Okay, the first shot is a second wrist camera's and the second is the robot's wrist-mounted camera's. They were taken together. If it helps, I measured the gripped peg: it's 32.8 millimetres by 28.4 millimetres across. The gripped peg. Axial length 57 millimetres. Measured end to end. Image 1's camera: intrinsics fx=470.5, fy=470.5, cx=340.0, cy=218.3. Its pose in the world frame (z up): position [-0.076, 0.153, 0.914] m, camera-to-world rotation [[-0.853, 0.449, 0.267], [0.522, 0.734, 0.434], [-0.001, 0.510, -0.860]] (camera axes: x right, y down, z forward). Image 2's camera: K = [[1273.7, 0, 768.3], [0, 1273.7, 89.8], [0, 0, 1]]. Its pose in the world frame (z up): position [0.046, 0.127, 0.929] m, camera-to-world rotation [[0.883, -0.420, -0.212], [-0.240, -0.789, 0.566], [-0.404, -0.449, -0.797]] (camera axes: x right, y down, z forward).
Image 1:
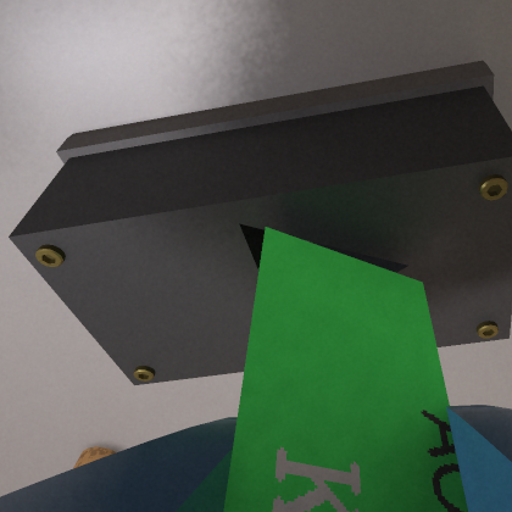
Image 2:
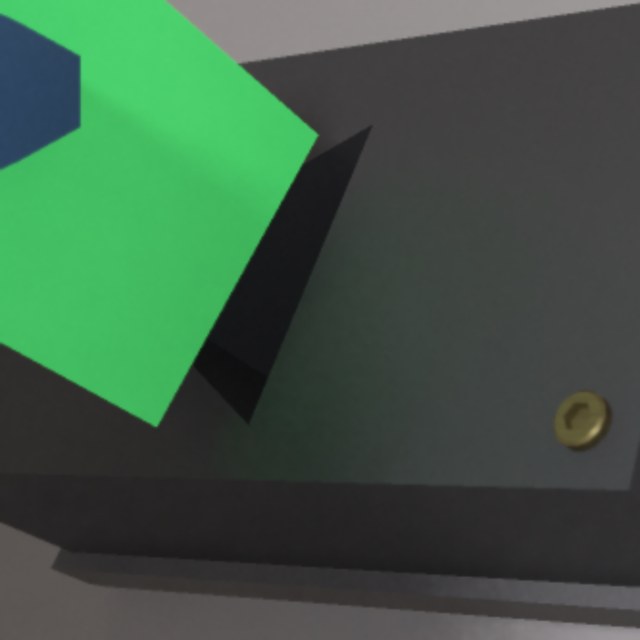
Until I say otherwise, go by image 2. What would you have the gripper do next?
Roll the gripped peg 7.3 deg counterclockwise, as seen from its back end. Move the gripped peg 3.3 mm up in the image and 2.1 mm closer to the camera. Then slide it straight in.
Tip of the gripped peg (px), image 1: [326, 287]
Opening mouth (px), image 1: [312, 279]
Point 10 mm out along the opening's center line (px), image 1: [311, 318]
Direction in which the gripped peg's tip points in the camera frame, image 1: [-0.03, -0.64, 0.77]
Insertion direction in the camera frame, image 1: [-0.03, -0.64, 0.77]
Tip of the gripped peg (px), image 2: [179, 265]
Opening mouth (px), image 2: [242, 267]
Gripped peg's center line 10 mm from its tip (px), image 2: [106, 215]
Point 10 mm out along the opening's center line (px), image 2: [175, 219]
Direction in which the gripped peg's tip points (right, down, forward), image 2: [0.38, 0.58, 0.71]
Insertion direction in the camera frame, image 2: [0.38, 0.58, 0.71]
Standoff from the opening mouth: 4.7 mm
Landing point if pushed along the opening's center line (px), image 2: [211, 286]
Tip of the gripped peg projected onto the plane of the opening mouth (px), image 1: [326, 270]
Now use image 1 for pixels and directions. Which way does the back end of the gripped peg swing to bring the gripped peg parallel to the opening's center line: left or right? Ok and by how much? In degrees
0.0 deg
